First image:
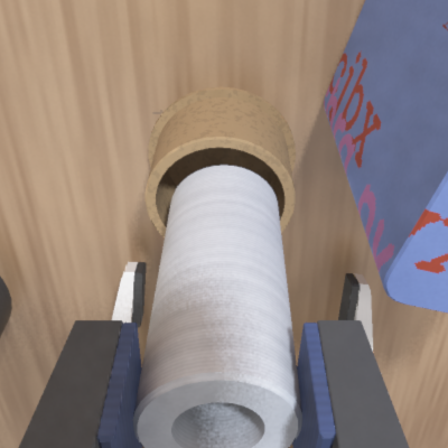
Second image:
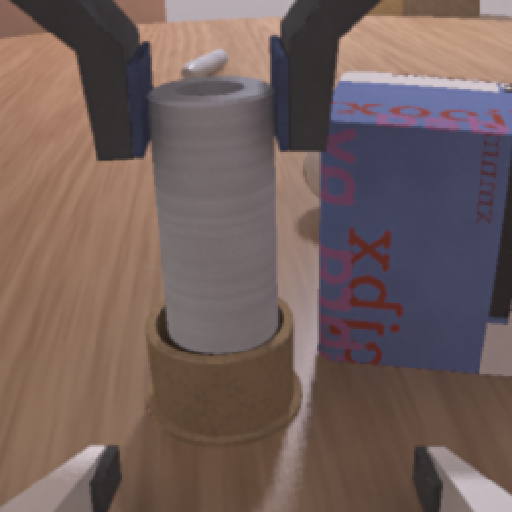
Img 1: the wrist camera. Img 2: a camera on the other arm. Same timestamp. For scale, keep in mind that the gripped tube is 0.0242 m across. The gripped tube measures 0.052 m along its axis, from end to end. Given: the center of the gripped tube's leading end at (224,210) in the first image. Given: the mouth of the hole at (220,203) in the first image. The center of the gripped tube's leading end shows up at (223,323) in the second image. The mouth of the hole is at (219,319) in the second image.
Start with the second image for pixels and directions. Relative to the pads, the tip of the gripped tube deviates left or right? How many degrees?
0 degrees

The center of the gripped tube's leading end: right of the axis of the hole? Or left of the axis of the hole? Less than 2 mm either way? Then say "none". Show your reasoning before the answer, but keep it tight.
Tip at (223,323), hole at (219,319)
Gap along the axis ≈ 0.1 mm
Pushed straight in, it lands at (223,323)
Its miss has a component of 3.7 px right
Scale that way ≈ 4.51 px/mm
Offset = 3.7 / 4.51 = 0.8 mm
Answer: none

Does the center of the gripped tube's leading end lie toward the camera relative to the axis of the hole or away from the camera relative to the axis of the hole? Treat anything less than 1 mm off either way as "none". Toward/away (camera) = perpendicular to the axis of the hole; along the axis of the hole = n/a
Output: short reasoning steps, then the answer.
The second image: tip at (223,323), hole at (219,319)
The first image: tip at (224,210), hole at (220,203)
Let g be the gap along the axis, d the offset away from the second image's camera, and s the offset to the right in the second image
s ≈ 0.8 mm
In the second image it looks -0.9 mm out along the axis: 0.85 g + 0.52 d = -0.9
In the first image it looks 1.7 mm out along the axis: 0.59 g - 0.81 d - 0.04 s = 1.7
Solving: g = 0.2 mm, d = -2.0 mm
Answer: toward

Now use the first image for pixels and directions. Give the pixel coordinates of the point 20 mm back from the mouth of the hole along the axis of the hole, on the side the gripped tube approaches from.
(218,264)

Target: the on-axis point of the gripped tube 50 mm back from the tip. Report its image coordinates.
(218,416)

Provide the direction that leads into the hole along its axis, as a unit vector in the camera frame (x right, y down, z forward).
[-0.05, -0.54, 0.84]

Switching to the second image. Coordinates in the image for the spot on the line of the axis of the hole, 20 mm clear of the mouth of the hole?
(213,237)

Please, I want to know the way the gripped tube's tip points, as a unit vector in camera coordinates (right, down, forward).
[0.02, 0.86, 0.52]

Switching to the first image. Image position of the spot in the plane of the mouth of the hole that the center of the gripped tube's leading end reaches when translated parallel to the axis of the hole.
(224,210)

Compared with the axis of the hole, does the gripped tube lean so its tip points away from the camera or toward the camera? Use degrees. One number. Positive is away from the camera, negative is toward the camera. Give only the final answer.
0
